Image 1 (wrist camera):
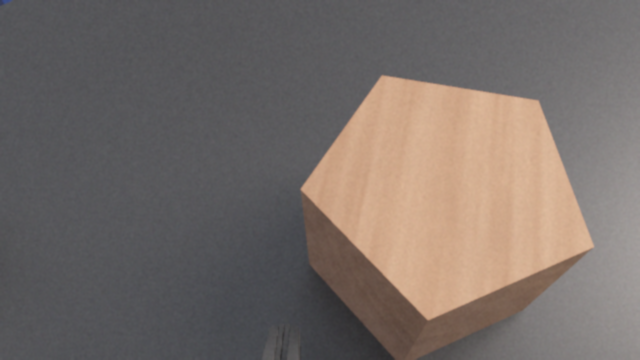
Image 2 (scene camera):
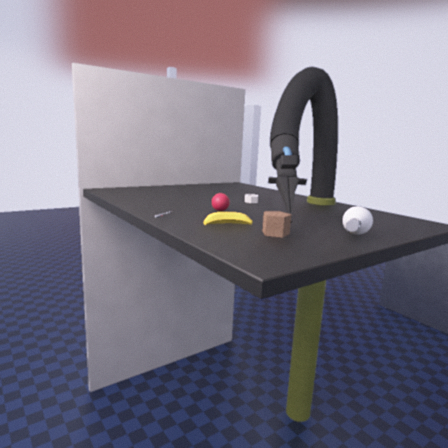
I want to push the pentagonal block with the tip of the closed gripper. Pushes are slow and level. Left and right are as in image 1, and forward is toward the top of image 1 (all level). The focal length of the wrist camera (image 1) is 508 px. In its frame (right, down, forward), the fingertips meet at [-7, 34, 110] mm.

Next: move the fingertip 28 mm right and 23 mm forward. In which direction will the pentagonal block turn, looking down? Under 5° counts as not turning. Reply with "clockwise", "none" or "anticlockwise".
none
